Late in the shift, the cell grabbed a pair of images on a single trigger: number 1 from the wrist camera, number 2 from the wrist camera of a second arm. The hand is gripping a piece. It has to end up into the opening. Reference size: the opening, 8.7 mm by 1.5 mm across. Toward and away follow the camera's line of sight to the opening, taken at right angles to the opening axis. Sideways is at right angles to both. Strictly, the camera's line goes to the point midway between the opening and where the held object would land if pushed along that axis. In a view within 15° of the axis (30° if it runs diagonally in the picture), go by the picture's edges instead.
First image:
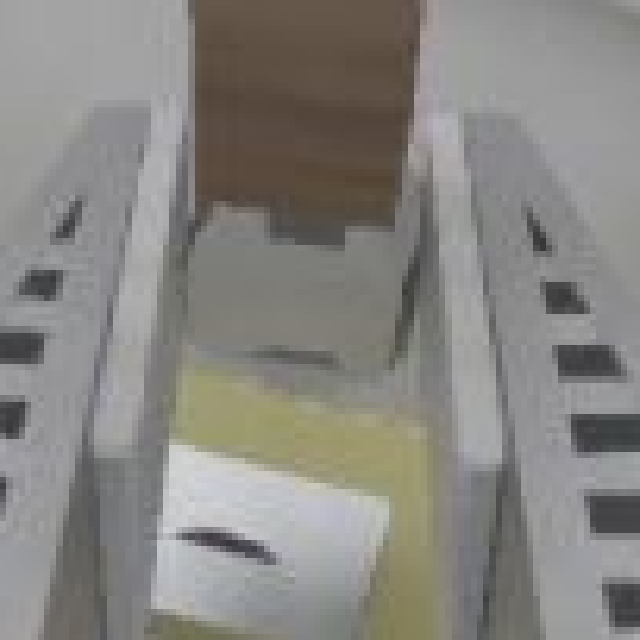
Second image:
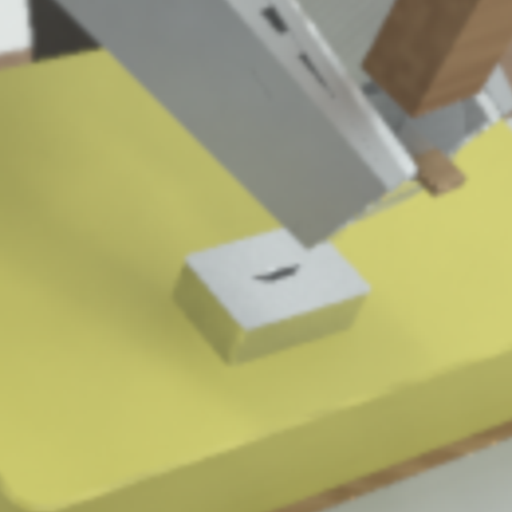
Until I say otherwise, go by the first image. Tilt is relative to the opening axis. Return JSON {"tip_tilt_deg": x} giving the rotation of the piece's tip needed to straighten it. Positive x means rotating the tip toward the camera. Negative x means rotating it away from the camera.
{"tip_tilt_deg": -4}
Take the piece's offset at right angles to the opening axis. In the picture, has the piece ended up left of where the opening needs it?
No
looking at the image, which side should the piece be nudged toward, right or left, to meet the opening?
left
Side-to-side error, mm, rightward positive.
5.2 mm
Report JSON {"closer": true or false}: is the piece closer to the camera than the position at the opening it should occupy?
{"closer": false}
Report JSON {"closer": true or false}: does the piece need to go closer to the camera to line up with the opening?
{"closer": true}
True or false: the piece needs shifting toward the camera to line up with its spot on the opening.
True
